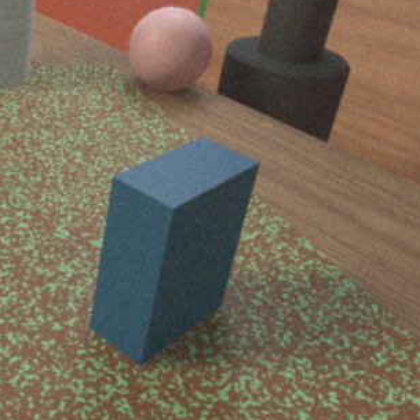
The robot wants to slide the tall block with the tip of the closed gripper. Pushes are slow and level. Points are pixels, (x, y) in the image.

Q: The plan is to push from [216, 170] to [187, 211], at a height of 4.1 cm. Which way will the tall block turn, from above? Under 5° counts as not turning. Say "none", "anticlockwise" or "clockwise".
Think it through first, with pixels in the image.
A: In the image, it goes mostly down.
The center of mass is at [172, 247]. Projected to the push's height, it's at [176, 226].
The push's line passes through the center of mass.
Pushing down, through the center of mass, slides it with almost no turn.
Answer: none
